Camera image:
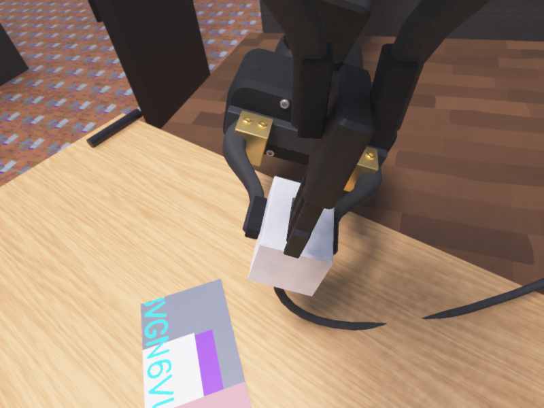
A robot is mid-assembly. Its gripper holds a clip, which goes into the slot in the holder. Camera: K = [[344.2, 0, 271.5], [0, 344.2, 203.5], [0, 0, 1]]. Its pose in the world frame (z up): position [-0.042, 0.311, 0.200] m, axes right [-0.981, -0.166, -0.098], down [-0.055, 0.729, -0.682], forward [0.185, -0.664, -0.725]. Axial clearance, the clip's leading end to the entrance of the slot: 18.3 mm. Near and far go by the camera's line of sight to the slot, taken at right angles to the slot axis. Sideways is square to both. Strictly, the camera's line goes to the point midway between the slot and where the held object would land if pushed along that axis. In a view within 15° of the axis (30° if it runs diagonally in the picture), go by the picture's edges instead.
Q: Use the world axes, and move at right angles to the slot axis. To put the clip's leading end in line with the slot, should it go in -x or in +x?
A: -x

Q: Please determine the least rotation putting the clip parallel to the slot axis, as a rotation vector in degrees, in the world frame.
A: [0, 0, 0]

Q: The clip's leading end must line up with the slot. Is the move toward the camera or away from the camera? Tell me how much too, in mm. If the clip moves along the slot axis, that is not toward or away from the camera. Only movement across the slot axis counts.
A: away, 21 mm

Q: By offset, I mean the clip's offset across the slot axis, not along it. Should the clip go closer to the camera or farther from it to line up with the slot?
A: Farther

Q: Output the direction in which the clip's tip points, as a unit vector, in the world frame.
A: [0.32, 0.06, -0.95]

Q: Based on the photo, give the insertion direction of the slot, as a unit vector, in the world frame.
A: [0.32, 0.06, -0.95]

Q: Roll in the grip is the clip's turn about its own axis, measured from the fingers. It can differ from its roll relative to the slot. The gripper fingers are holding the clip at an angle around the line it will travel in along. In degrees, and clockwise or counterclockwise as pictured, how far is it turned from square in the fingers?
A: 6 degrees, clockwise

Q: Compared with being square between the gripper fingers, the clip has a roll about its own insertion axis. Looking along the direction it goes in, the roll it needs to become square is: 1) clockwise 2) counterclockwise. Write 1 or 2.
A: 2

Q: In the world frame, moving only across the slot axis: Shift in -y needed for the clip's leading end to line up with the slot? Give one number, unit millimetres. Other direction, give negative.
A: 21

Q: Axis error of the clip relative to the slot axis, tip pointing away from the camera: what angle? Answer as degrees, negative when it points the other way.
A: 0

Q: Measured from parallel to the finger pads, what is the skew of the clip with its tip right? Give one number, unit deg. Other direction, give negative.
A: -14

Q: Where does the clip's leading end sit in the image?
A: [295, 229]

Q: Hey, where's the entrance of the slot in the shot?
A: [295, 219]

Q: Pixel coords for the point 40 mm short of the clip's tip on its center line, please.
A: [344, 119]

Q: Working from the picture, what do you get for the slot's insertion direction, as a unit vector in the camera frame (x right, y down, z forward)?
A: [-0.23, 0.67, 0.71]

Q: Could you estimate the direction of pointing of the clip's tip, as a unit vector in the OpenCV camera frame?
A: [-0.23, 0.67, 0.71]

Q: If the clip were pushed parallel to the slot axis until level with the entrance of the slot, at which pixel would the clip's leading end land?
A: [281, 261]

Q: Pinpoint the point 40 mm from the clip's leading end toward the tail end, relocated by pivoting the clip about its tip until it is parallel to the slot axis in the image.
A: [344, 119]

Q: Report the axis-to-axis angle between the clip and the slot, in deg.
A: 0°

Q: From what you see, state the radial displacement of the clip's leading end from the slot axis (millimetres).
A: 21 mm
